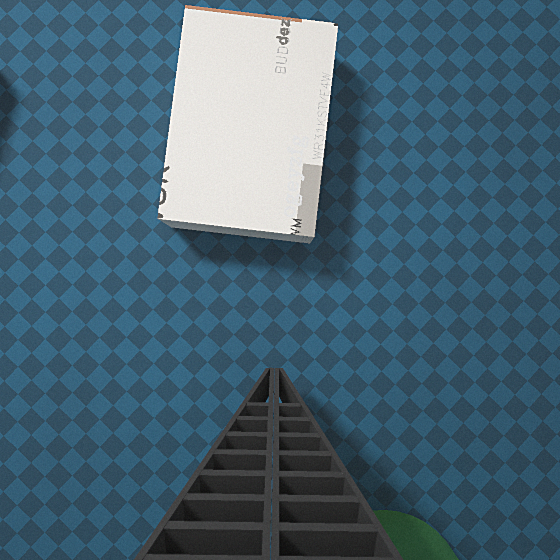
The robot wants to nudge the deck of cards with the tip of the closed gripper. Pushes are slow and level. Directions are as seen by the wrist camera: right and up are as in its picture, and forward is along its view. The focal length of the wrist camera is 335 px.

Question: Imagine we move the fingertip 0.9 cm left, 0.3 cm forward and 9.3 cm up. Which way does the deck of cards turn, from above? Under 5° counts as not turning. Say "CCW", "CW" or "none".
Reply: none
